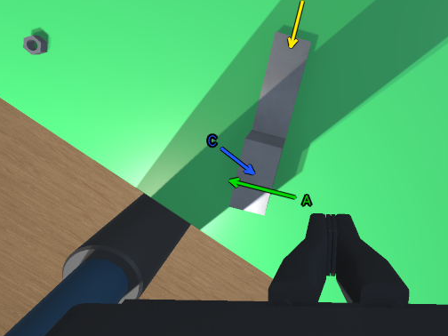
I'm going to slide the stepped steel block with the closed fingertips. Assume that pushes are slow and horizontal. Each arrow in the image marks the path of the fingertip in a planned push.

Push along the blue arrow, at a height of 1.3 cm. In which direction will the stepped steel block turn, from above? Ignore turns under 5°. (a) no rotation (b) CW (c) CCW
c
